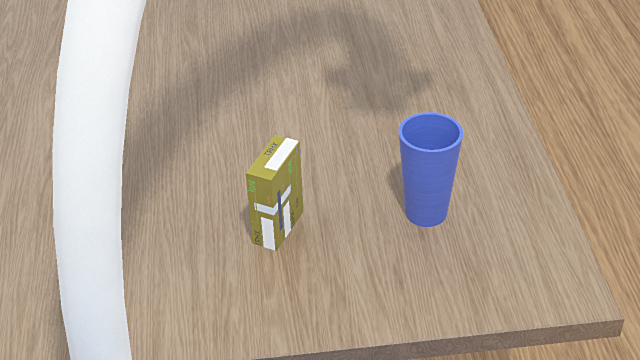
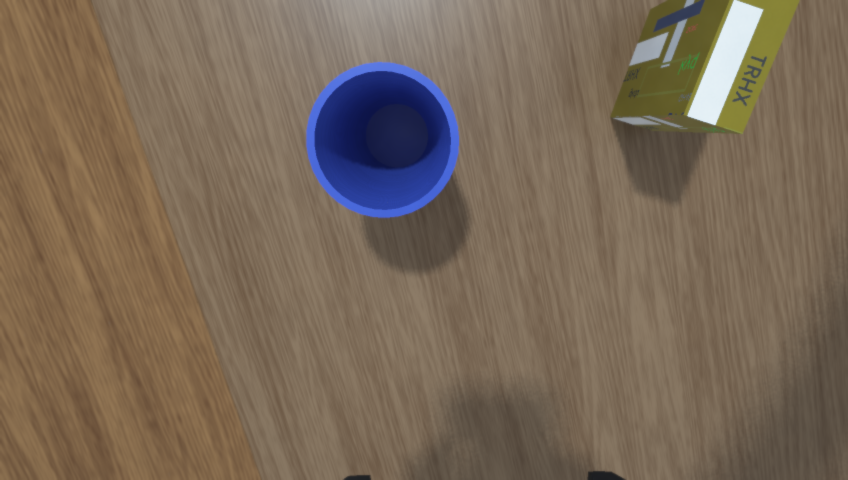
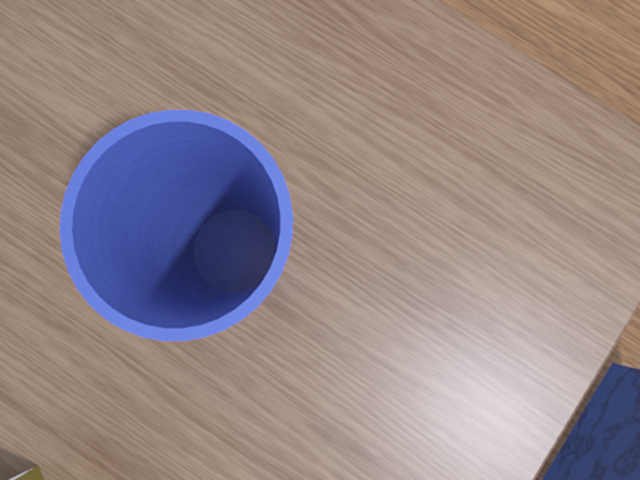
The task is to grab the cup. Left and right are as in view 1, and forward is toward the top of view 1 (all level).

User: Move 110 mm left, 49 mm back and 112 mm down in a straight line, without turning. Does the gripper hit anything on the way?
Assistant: No
